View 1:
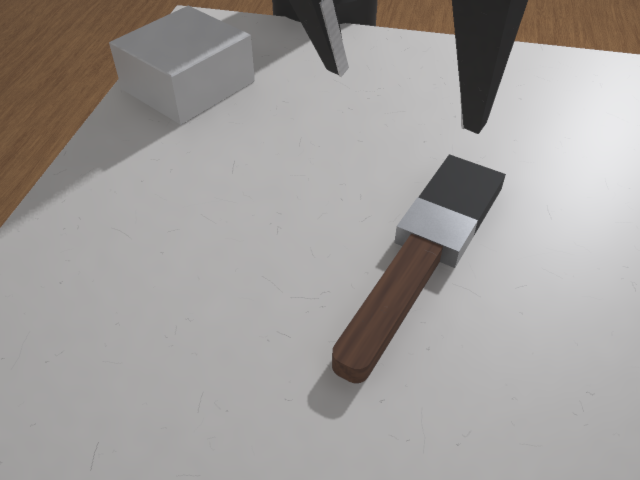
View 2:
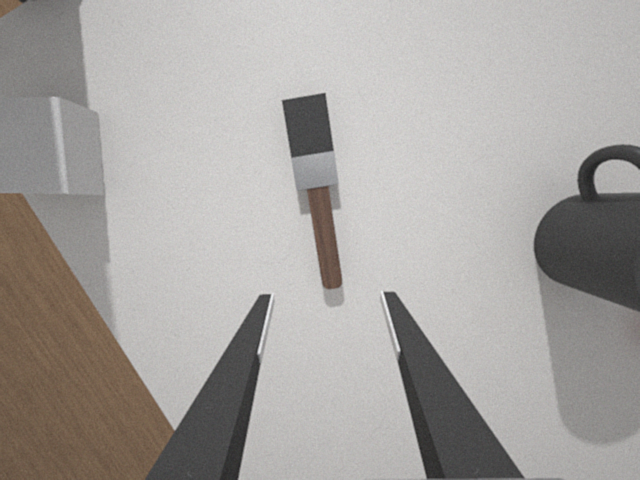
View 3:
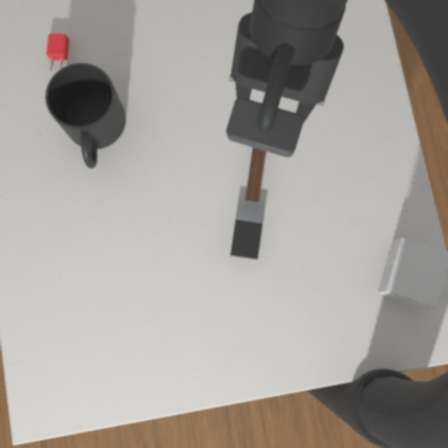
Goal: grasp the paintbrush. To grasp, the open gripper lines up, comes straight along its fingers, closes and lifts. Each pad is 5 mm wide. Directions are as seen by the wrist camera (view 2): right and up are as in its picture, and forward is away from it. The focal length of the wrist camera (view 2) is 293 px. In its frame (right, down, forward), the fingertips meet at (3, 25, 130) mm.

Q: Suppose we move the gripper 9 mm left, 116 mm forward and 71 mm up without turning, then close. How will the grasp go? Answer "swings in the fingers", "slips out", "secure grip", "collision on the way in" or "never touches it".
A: secure grip

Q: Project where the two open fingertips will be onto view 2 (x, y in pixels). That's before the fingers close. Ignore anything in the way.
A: (285, 185) and (341, 184)
